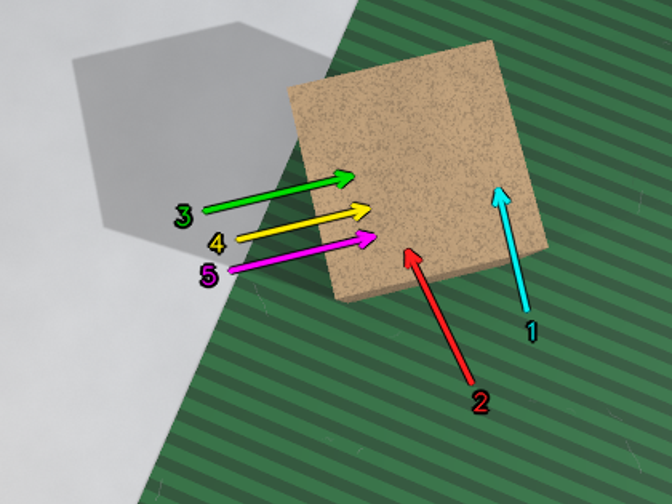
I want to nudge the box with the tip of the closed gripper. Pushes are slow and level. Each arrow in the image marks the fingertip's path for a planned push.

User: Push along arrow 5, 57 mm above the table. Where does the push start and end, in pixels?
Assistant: From (231, 270) to (372, 236)

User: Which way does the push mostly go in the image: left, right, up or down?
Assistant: right

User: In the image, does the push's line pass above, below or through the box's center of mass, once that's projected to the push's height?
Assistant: Below it

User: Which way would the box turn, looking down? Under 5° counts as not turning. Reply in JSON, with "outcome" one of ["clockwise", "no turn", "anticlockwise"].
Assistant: {"outcome": "anticlockwise"}
